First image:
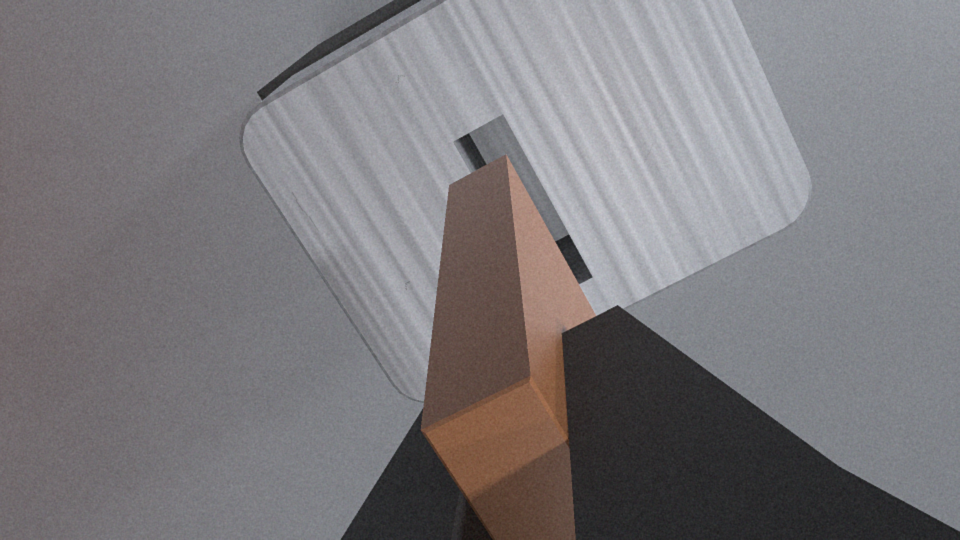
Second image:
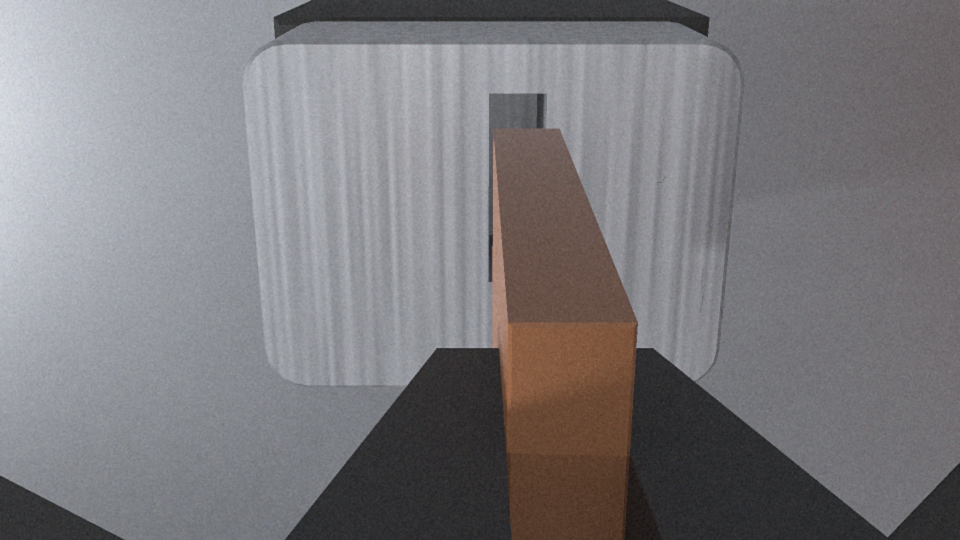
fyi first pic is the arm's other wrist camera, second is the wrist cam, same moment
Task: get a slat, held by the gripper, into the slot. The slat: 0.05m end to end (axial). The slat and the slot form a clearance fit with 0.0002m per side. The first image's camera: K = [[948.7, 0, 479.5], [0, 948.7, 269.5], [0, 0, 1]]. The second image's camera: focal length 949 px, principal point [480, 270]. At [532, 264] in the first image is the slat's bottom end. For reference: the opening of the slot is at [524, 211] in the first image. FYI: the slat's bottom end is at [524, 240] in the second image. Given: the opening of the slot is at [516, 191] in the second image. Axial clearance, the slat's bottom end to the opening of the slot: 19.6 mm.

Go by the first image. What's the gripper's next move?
It's lined up and straight, so push it straight in.
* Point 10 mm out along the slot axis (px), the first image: [528, 236]
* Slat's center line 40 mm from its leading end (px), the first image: [563, 472]
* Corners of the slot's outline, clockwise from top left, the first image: [452, 141], [503, 114], [592, 277], [544, 301]
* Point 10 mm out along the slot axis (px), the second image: [520, 214]
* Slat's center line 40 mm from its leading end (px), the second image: [552, 432]
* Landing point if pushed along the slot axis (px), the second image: [517, 191]
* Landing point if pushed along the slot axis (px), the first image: [523, 211]
